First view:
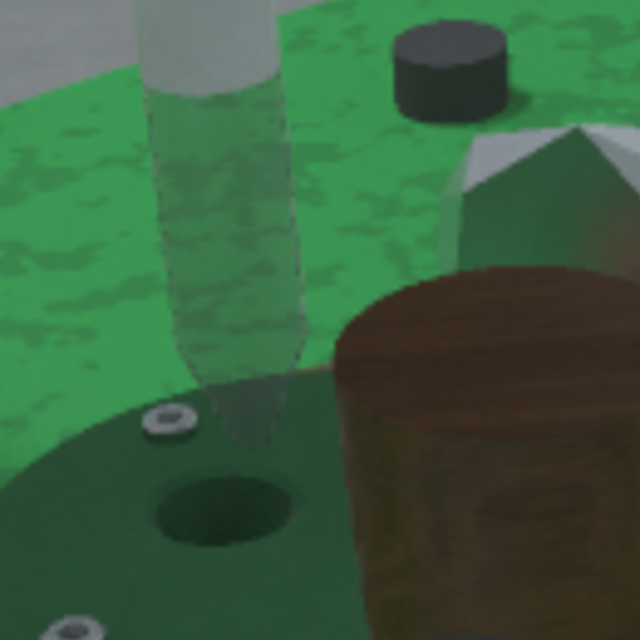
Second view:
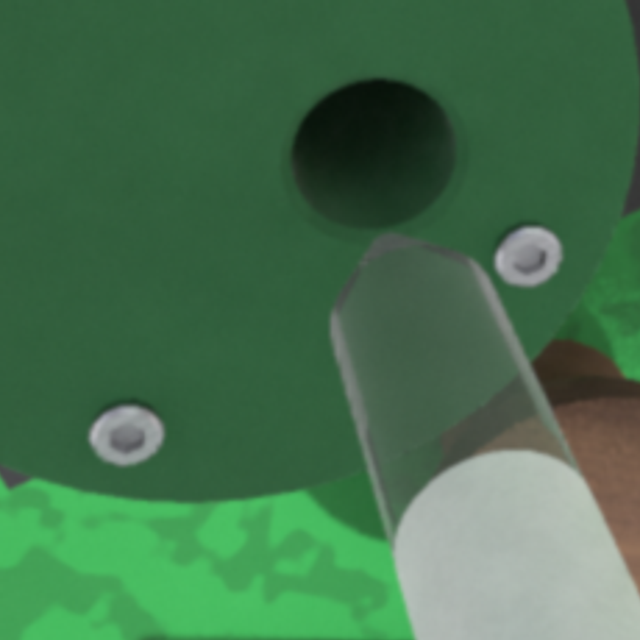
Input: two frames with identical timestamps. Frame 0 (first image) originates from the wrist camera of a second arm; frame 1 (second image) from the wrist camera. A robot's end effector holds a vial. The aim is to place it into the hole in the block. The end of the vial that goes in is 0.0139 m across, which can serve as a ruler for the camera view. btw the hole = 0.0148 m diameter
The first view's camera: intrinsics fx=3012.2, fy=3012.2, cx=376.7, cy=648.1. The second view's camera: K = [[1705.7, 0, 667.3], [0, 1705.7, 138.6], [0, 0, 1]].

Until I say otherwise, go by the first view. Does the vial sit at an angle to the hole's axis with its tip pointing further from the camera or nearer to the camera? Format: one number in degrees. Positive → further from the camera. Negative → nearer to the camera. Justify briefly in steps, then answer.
If it were straight, the vial would be seen about 60° from end-on
It's seen about 62° from end-on
Its rear end leans 62 - 60 = 2° further from the camera, so its tip points nearer to the camera
Answer: -2
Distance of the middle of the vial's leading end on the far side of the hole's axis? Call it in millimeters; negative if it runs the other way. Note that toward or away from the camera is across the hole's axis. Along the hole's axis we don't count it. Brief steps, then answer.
The first view: tip at (253, 442), hole at (223, 503)
The second view: tip at (389, 250), hole at (376, 159)
Let g be the gap along the axis, d the offset away from the first view's camera, and s the offset to the right in the first view
s ≈ 3.9 mm
In the first view it looks 6.2 mm out along the axis: 0.86 g + 0.51 d = 6.2
In the second view it looks 7.9 mm out along the axis: 0.43 g + 0.85 d + 0.31 s = 7.9
Solving: g = 3.6 mm, d = 6.0 mm
Answer: 6.0
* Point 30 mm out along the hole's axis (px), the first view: (195, 247)
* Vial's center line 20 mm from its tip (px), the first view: (234, 271)
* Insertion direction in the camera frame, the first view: [0.06, 0.83, 0.56]
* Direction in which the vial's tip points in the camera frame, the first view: [0.08, 0.84, 0.54]
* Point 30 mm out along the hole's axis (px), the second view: (433, 324)
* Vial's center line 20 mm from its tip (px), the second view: (433, 367)
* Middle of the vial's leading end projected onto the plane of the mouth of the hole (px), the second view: (383, 232)
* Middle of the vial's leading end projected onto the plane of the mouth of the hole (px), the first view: (256, 470)
